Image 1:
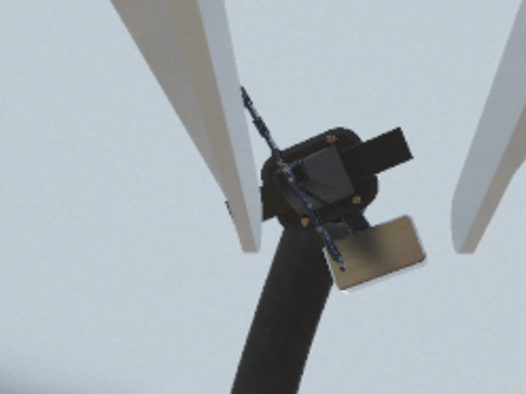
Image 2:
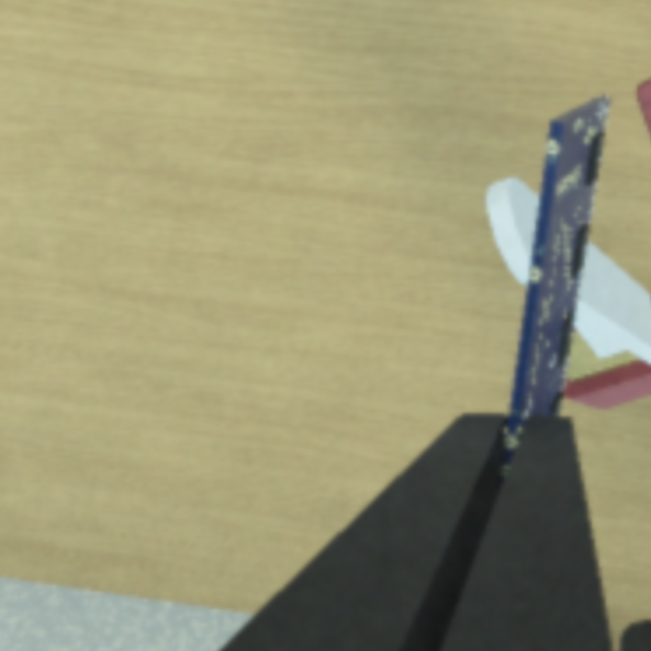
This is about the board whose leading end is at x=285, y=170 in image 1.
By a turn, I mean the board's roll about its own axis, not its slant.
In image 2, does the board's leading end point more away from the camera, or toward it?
away
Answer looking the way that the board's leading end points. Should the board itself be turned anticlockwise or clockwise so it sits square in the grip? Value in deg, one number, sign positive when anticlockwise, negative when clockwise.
7
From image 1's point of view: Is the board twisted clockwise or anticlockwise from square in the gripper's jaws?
anticlockwise
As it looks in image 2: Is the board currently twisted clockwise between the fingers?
yes
